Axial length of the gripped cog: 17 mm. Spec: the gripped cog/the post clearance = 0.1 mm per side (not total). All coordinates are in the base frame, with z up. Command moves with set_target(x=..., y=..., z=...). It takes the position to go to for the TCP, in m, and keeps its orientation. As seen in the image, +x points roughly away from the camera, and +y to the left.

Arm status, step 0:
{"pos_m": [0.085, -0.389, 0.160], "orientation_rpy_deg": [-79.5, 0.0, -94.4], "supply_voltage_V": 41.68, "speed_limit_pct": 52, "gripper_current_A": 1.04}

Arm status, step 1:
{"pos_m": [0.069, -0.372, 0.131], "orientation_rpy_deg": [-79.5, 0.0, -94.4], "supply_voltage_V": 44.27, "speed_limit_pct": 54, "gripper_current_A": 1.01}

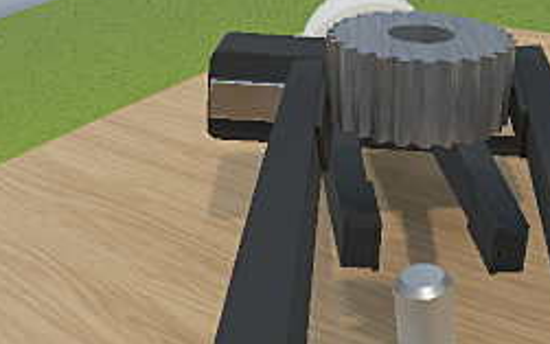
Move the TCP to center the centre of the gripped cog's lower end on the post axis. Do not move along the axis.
set_target(x=0.064, y=-0.370, z=0.131)
